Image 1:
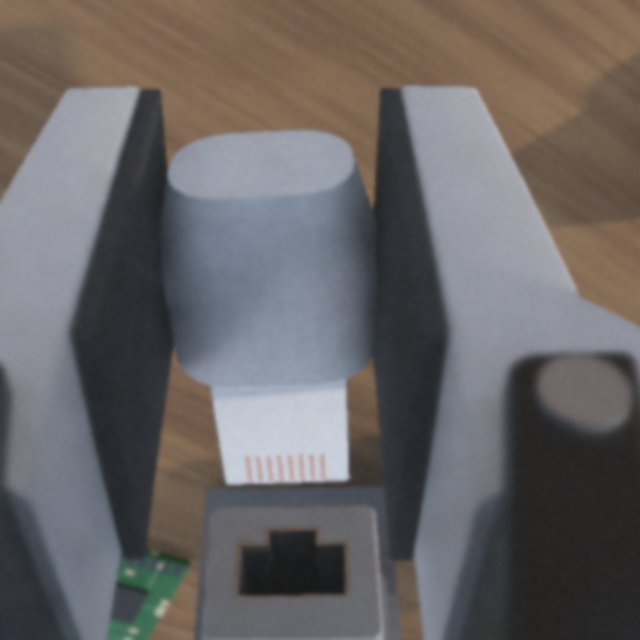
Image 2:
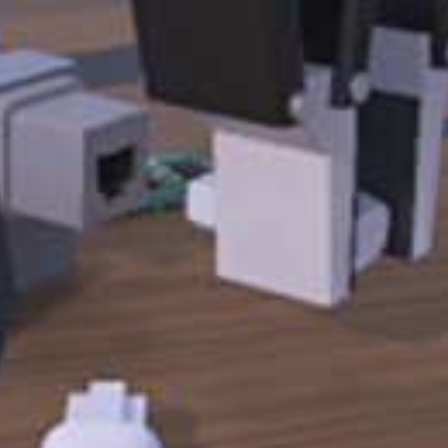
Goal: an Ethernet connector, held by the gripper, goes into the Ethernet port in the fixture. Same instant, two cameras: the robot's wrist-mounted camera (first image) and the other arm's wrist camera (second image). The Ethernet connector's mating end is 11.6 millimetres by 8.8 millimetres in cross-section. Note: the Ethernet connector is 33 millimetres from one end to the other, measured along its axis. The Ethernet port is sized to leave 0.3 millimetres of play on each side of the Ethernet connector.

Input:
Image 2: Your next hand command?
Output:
Tilt the Ethernet connector's rear end 2.3 degrees closer to the camera, pivoting on its tip. Then push it straight in.
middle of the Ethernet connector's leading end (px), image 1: (287, 458)
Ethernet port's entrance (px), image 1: (292, 570)
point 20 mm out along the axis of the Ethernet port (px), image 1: (286, 457)
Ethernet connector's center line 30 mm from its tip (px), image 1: (263, 194)
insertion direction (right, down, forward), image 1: [0.03, 0.81, 0.59]
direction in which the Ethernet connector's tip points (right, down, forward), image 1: [0.06, 0.82, 0.56]
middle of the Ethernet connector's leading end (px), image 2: (205, 191)
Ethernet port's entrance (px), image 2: (115, 168)
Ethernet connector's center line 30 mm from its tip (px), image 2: (352, 233)
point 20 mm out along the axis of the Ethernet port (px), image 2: (205, 192)
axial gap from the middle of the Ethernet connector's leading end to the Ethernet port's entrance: 20.1 mm
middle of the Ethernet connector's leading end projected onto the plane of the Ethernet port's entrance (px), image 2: (115, 167)
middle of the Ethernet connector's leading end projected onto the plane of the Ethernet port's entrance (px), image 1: (293, 571)

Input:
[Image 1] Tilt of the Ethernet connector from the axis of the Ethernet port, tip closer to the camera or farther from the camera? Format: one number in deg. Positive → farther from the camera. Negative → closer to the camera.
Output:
-1.7

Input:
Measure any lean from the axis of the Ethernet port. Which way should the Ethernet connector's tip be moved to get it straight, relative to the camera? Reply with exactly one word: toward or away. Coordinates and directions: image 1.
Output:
away
